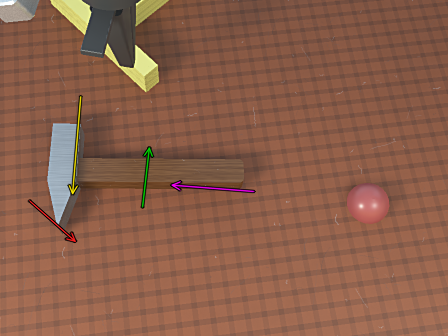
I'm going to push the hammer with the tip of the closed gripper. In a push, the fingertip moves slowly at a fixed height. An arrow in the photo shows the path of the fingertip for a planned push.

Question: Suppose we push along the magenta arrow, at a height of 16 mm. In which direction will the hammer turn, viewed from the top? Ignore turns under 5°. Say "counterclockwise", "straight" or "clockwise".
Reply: straight
